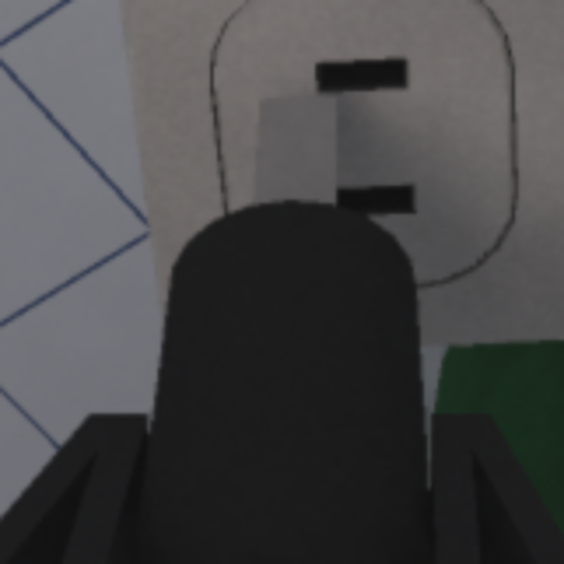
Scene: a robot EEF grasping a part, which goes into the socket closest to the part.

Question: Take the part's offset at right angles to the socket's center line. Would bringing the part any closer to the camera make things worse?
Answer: No
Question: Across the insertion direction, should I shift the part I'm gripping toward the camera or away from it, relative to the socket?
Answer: I should shift it toward the camera.
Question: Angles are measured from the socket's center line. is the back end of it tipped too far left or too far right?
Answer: right
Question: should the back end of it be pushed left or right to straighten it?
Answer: left
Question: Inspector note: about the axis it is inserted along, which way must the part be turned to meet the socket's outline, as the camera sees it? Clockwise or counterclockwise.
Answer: counterclockwise
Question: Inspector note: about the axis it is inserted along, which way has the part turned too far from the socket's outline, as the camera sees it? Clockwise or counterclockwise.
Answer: clockwise
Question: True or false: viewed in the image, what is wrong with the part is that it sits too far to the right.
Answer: False
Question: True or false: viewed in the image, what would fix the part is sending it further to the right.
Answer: True
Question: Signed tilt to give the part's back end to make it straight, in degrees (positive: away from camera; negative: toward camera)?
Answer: -7°
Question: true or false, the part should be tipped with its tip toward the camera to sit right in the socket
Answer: false
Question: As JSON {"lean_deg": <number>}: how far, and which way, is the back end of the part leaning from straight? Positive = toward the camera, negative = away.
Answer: {"lean_deg": -7}
